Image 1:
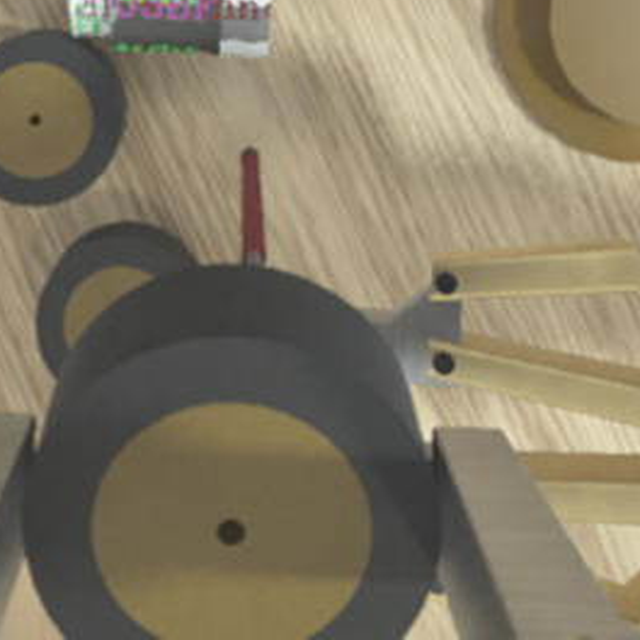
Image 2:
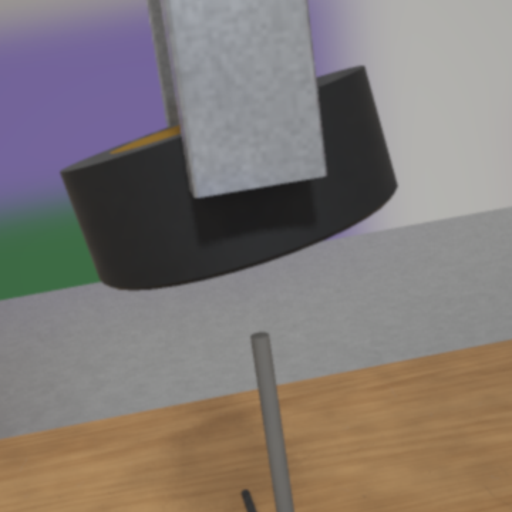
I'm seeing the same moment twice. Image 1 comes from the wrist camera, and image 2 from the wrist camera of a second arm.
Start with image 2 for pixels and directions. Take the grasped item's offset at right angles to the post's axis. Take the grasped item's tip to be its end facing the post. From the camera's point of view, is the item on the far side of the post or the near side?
The far side
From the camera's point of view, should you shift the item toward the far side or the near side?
The near side
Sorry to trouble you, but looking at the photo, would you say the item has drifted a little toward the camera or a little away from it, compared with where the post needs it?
away
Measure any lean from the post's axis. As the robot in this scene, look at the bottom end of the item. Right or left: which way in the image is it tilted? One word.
right
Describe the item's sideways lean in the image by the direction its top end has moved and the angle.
Left, 9°
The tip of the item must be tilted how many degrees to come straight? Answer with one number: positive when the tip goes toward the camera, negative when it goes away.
+2°
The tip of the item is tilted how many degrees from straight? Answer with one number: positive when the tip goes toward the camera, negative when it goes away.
-2°
